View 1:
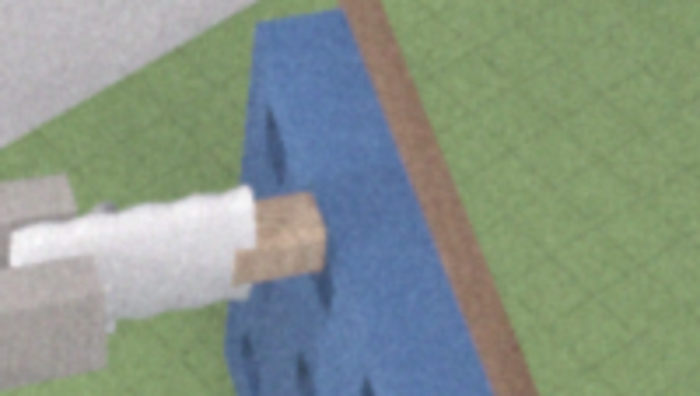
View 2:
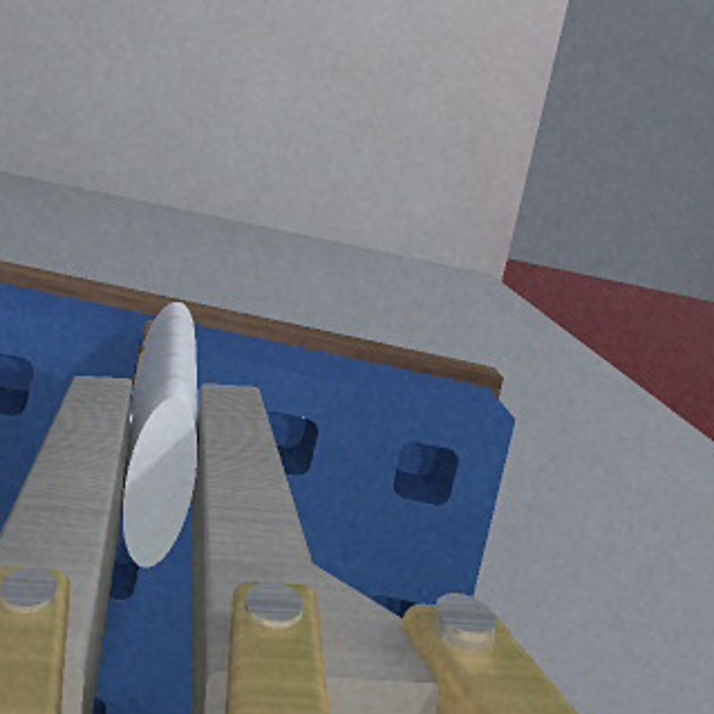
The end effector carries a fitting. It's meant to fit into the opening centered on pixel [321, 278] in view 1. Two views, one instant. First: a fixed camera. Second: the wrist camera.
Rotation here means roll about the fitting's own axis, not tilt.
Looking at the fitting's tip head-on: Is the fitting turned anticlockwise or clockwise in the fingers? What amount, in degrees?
anticlockwise, 7.0°

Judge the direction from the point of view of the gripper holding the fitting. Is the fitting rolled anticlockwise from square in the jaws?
no

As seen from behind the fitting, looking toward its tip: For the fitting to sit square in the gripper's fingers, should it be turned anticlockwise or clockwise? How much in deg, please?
anticlockwise, 7.0°

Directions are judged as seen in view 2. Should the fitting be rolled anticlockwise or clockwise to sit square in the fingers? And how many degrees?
anticlockwise, 7.0°
